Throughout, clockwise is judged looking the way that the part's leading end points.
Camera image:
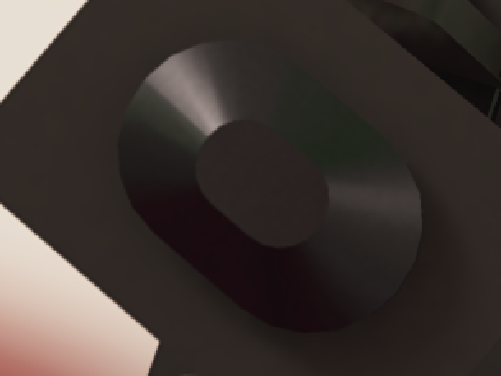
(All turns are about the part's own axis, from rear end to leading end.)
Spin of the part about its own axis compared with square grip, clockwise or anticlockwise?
Anticlockwise

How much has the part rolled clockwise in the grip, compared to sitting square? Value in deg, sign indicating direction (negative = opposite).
-21
